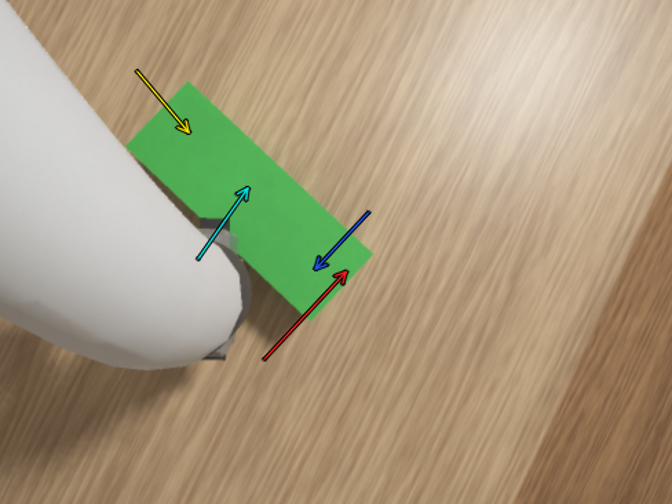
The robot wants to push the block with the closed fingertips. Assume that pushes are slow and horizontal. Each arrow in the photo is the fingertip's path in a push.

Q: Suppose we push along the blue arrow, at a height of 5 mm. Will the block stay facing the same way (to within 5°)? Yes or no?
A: No
